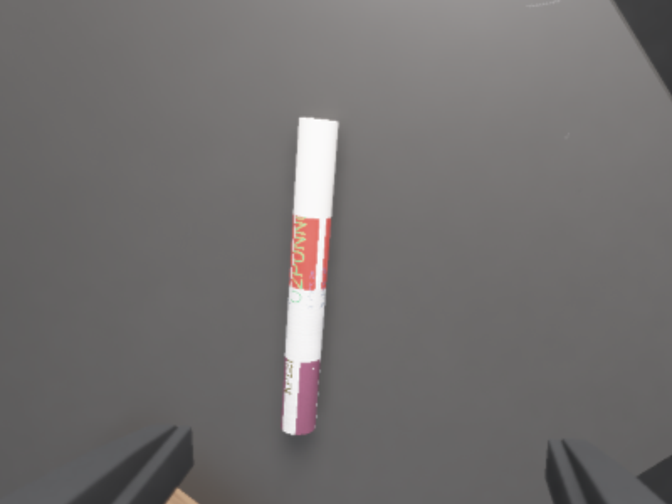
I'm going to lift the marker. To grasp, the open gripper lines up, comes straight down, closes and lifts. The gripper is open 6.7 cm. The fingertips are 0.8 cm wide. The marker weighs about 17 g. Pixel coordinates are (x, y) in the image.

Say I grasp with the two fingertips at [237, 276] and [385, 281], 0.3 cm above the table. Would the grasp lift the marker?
Yes.
